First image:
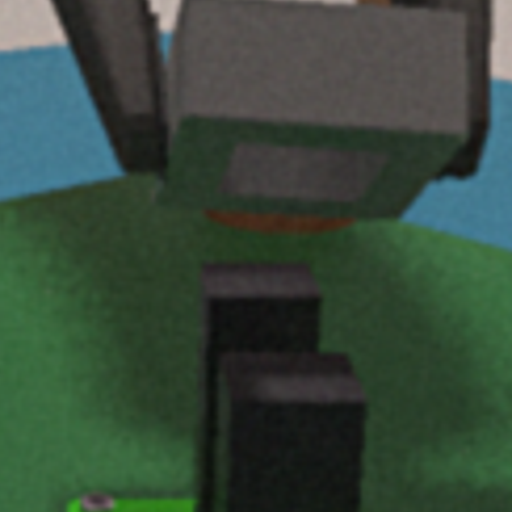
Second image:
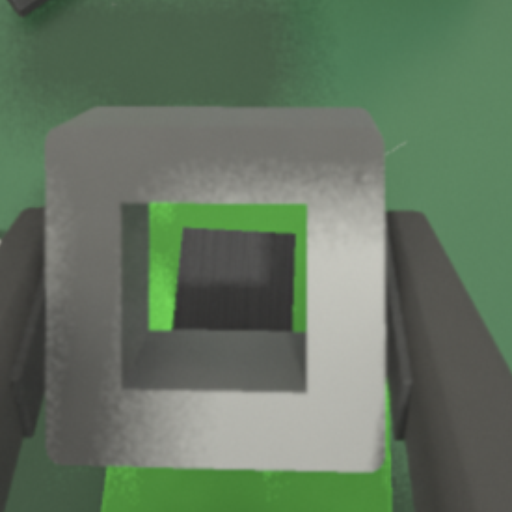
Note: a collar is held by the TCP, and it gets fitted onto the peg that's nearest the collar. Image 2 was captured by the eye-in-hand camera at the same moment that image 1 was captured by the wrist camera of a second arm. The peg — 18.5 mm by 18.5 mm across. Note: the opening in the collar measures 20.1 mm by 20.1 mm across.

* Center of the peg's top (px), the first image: (291, 375)
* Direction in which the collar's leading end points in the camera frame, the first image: [-0.01, 0.98, -0.22]

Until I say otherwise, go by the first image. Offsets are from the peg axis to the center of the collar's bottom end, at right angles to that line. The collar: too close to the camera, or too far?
Too far

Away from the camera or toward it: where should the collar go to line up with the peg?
Toward it
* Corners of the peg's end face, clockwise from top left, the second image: (182, 227), (296, 233), (292, 355), (169, 348)
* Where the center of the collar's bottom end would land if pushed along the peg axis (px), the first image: (290, 369)

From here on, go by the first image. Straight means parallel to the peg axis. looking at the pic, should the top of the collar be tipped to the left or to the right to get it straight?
right

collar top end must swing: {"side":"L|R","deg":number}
{"side":"R","deg":2}
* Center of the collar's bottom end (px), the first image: (300, 174)
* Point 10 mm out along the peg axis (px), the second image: (233, 271)

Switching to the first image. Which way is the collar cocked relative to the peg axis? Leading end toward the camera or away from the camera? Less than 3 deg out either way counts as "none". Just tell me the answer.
Toward
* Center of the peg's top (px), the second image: (235, 288)

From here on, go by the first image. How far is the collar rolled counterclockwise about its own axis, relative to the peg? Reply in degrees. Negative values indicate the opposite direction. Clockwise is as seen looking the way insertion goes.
3

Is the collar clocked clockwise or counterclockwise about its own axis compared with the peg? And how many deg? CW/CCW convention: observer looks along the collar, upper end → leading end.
Counterclockwise, 3 deg
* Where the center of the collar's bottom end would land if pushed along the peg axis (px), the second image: (232, 304)
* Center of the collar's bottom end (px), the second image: (228, 251)
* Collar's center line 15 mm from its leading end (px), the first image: (301, 70)
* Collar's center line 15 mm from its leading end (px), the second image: (215, 292)
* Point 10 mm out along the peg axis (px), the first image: (294, 307)

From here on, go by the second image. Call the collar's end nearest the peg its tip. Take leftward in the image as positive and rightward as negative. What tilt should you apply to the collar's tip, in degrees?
3°
